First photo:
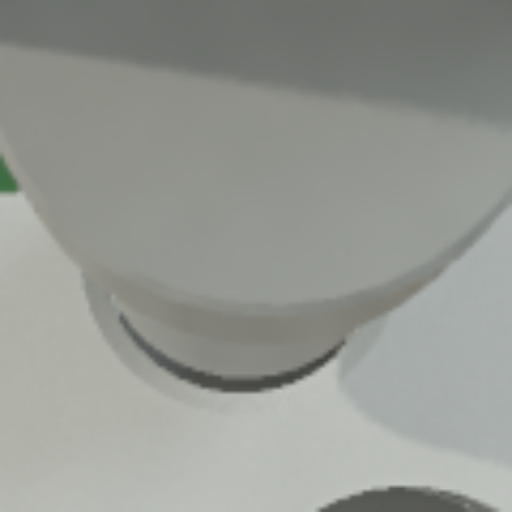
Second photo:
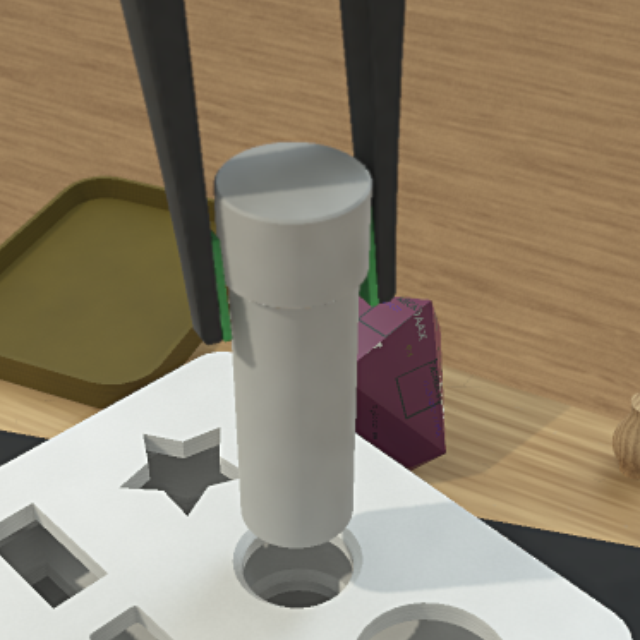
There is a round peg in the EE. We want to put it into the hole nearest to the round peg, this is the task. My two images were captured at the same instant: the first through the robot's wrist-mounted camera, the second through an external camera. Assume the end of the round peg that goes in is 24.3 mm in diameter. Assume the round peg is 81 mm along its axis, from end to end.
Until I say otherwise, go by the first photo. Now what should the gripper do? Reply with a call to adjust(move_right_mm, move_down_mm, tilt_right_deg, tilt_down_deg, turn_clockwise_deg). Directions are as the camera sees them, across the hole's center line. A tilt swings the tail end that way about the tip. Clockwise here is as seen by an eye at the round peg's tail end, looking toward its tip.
adjust(0.0, 0.0, 0, 0, 0)
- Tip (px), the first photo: [244, 231]
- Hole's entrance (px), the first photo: [241, 253]
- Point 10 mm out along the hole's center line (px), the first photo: [243, 240]
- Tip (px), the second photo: [297, 506]
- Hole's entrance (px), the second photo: [297, 558]
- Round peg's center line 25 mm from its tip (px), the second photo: [295, 419]
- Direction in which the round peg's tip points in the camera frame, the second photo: [-0.01, 0.78, 0.63]
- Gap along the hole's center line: 16.7 mm
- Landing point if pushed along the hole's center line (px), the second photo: [297, 558]
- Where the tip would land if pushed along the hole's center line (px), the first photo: [241, 253]
